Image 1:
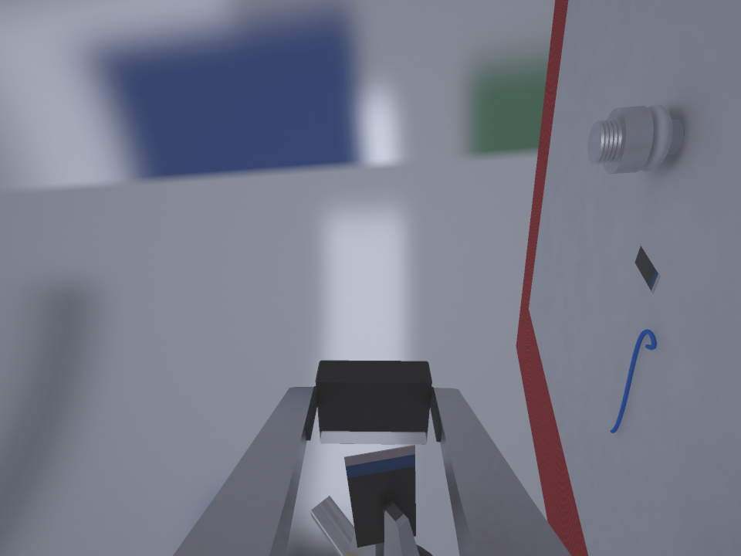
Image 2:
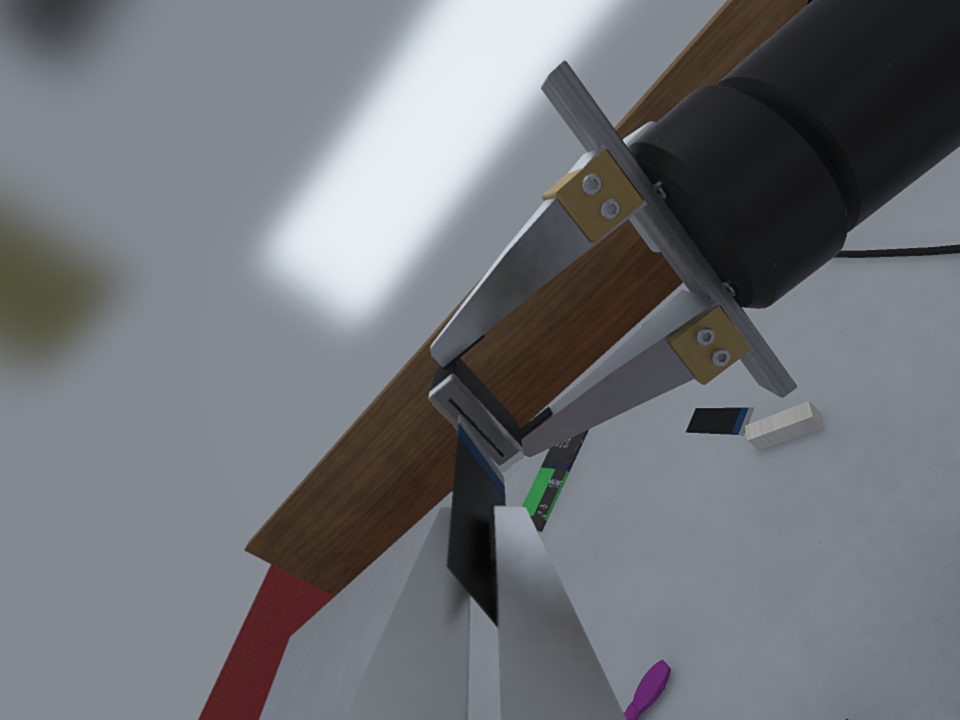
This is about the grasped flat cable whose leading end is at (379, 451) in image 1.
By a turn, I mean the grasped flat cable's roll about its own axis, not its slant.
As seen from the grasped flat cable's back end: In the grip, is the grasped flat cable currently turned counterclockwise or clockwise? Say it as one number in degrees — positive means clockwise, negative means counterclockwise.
-31.1

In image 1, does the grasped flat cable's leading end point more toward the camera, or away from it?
toward
